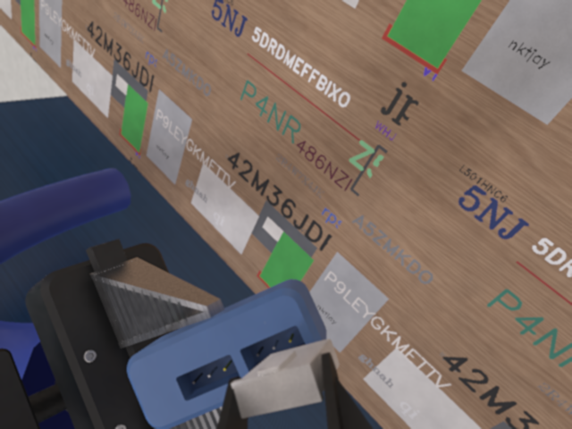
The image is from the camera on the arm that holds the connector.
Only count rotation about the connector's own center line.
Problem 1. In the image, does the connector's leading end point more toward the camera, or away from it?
away
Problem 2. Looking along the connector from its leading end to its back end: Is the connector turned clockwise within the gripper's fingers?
yes
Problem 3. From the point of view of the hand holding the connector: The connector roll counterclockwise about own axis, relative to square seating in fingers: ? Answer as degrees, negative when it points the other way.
2
